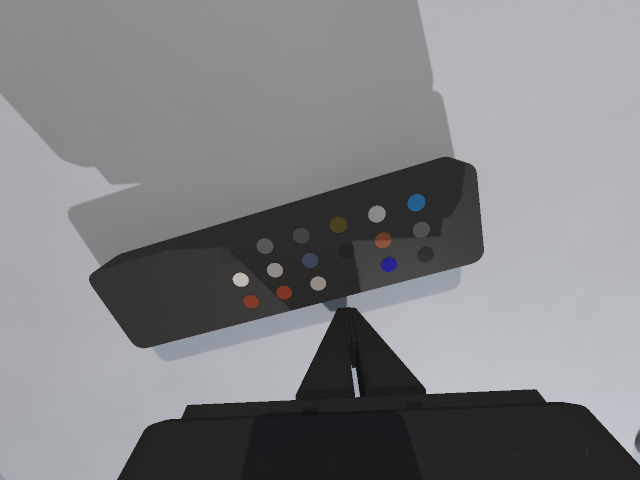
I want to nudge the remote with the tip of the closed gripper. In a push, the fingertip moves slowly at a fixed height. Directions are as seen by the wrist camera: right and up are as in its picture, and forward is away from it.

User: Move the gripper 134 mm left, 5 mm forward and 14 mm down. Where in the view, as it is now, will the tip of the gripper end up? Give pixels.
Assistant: (95, 344)

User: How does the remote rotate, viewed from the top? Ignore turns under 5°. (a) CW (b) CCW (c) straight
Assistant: c
